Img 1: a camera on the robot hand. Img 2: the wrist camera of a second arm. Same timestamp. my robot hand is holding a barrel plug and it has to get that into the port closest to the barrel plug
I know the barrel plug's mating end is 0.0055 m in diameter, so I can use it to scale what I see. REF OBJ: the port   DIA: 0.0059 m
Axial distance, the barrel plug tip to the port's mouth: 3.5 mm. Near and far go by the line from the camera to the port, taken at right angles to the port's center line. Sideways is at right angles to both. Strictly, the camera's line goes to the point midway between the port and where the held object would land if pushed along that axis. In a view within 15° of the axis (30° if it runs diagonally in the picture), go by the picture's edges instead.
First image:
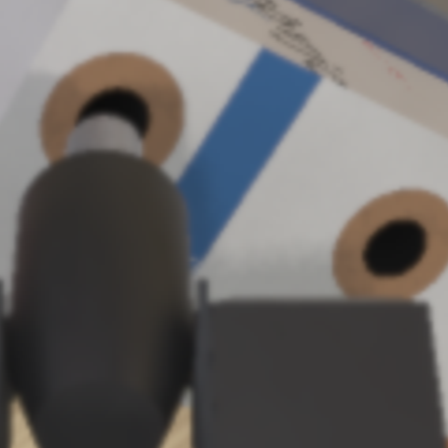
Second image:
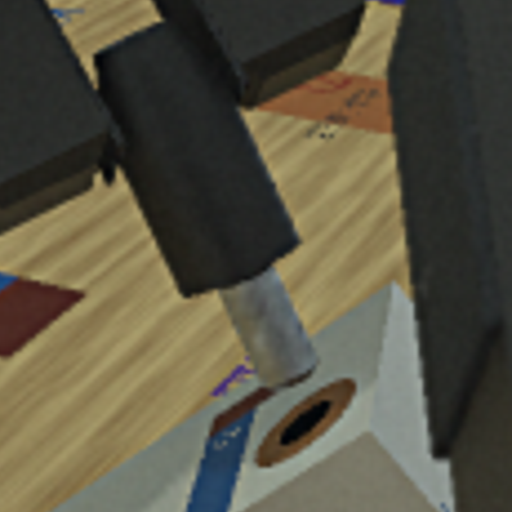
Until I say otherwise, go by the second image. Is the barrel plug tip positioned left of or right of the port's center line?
Right
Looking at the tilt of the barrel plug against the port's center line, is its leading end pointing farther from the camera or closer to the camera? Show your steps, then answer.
If it were straight, the barrel plug would be seen about 73° from end-on
It's seen about 78° from end-on
Its rear end leans 78 - 73 = 5° farther from the camera, so its leading end points closer to the camera
Answer: Closer
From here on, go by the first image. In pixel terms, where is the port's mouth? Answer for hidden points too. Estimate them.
[113, 122]
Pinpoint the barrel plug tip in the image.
[104, 144]
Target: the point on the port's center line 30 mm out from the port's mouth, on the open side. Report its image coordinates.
[241, 342]
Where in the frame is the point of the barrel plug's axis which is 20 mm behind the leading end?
[101, 299]
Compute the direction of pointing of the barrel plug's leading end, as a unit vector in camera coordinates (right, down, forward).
[0.00, -0.62, 0.79]
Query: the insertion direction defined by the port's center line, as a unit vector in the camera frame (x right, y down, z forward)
[-0.27, -0.58, 0.77]
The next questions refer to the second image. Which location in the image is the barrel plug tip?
[294, 380]
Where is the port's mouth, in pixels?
[305, 422]
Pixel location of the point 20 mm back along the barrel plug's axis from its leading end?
[197, 175]
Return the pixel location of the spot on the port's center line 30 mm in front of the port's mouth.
[86, 165]
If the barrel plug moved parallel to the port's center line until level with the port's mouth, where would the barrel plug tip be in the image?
[319, 410]
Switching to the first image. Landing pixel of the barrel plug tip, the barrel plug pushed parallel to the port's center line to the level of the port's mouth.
[92, 123]
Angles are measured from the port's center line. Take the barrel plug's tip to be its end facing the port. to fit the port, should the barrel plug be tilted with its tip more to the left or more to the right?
left
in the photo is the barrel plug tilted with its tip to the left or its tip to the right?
right
